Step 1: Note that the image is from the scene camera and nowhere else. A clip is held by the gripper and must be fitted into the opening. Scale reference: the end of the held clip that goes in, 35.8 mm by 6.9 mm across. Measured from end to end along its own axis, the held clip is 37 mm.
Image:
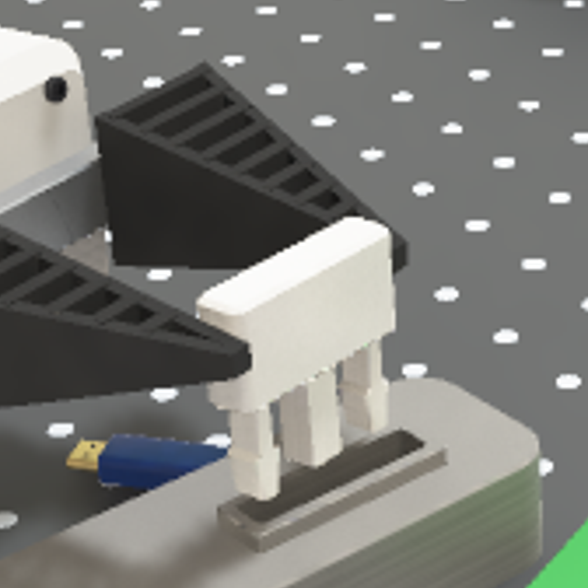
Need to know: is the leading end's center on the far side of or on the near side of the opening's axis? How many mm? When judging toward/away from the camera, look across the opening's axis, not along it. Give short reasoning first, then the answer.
Leading end at (313, 456), opening at (333, 475)
Gap along the axis ≈ 4.7 mm
Pushed straight in, it lands at (315, 479)
Its miss has a component of 2.8 px to the near side
Scale that way ≈ 3.12 px/mm
Offset = 2.8 / 3.12 = 0.9 mm
=> near side, 0.9 mm

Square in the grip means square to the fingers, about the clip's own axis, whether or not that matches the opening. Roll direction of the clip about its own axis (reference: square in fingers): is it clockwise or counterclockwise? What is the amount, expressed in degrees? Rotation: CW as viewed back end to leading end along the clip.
clockwise, 5°

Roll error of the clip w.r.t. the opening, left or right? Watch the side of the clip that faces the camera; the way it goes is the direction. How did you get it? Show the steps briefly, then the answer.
Across its leading end, its midline runs from (298, 451) to (328, 462)
Matched to the opening, that would run from (301, 449) to (325, 463)
So it's rolled about 13° right
=> right

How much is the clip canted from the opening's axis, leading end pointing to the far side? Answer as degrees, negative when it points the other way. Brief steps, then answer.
If it were straight, the clip would be seen about 58° from end-on
It's seen about 61° from end-on
Its back end leans 61 - 58 = 3° to the far side, so its leading end points to the near side
=> -3
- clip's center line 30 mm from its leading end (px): (299, 299)
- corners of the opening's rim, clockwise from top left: (233, 506), (401, 427), (429, 444), (260, 525)
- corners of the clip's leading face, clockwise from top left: (235, 490), (357, 414), (387, 425), (265, 501)
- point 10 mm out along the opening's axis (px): (328, 426)
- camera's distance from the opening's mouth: 43.5 cm
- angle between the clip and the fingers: 90°
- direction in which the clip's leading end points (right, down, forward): [0.01, 0.84, 0.54]
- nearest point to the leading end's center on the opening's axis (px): (330, 452)
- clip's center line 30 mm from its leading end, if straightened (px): (298, 304)
